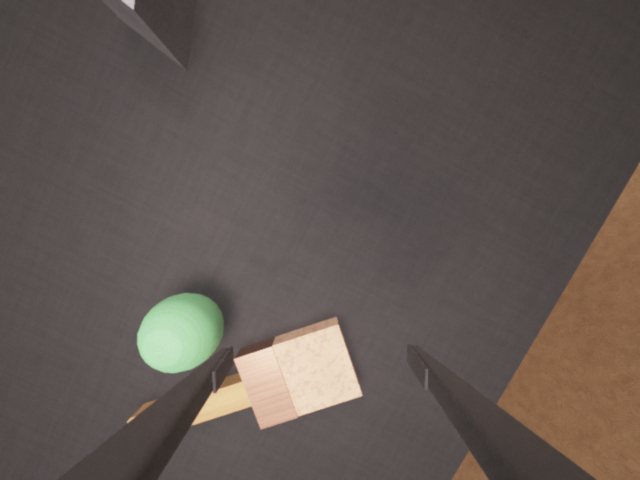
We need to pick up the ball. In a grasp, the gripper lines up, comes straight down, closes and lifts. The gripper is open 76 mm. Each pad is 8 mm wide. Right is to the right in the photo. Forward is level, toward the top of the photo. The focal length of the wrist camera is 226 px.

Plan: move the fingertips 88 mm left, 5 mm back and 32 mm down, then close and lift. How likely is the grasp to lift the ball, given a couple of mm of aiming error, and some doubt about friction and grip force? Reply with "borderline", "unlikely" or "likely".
likely
